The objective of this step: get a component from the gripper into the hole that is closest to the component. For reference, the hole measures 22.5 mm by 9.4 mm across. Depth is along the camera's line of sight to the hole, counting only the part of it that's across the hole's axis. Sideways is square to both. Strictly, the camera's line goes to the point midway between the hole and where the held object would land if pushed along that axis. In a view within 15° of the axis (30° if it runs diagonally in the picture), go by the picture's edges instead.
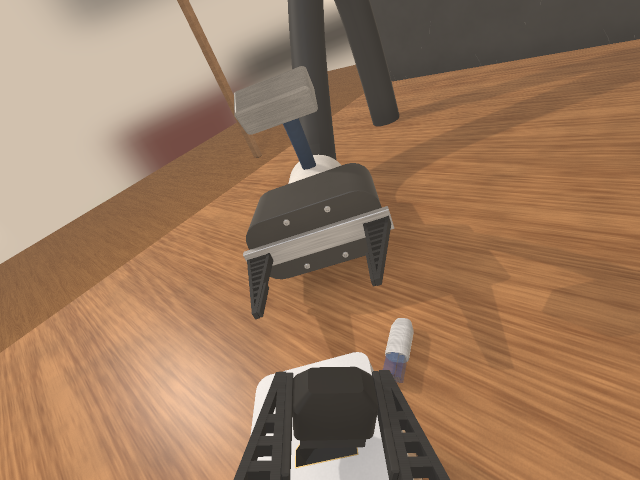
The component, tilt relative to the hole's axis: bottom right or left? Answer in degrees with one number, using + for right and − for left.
-19
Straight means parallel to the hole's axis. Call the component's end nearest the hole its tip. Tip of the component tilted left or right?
Left
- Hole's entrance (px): x=325, y=446
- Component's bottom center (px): x=331, y=435
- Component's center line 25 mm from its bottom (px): x=334, y=389
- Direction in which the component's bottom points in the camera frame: [-0.02, 0.86, 0.52]
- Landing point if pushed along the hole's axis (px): x=337, y=443
